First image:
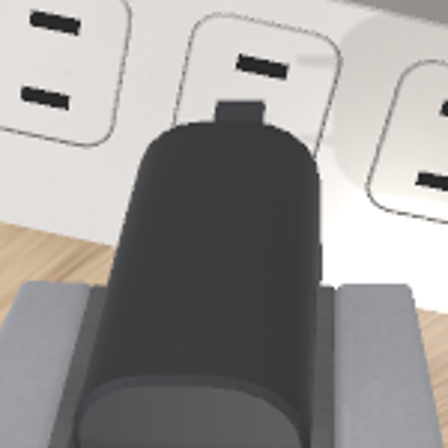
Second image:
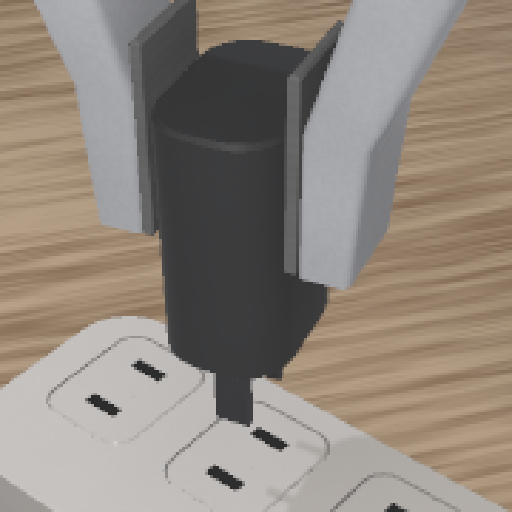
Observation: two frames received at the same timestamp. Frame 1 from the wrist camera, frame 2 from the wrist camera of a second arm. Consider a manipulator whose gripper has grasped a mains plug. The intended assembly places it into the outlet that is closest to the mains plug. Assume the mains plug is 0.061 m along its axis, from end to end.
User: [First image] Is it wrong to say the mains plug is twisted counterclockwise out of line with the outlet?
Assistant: No
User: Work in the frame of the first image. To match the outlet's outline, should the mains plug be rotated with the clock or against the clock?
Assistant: with
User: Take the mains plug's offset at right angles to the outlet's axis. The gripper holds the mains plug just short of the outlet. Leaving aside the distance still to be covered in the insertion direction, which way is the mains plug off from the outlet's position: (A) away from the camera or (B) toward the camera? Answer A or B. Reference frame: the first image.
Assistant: B
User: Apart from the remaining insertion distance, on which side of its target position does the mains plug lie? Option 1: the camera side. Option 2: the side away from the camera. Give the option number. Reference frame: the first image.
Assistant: 1
